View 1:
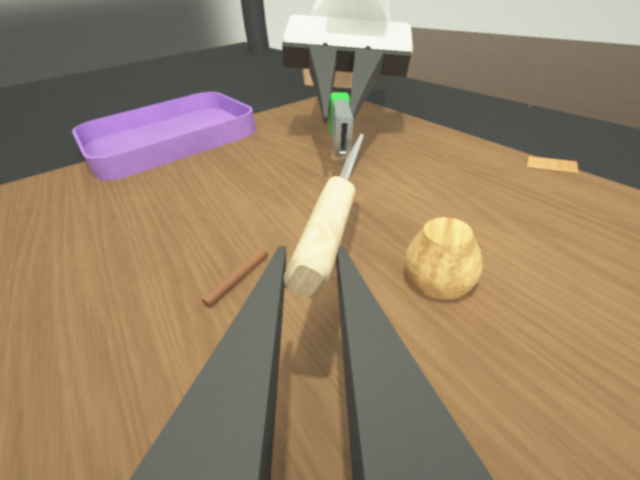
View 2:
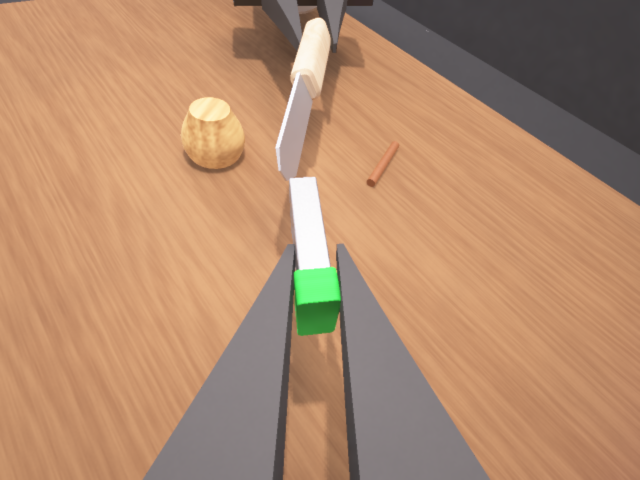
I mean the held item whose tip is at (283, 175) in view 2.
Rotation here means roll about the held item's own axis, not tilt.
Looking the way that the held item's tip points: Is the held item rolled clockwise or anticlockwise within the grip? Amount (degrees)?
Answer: Clockwise, 24°

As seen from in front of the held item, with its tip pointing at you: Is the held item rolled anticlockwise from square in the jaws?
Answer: Yes

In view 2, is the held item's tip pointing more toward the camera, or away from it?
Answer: Toward

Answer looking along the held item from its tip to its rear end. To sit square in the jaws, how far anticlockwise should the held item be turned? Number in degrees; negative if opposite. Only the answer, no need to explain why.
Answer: -24
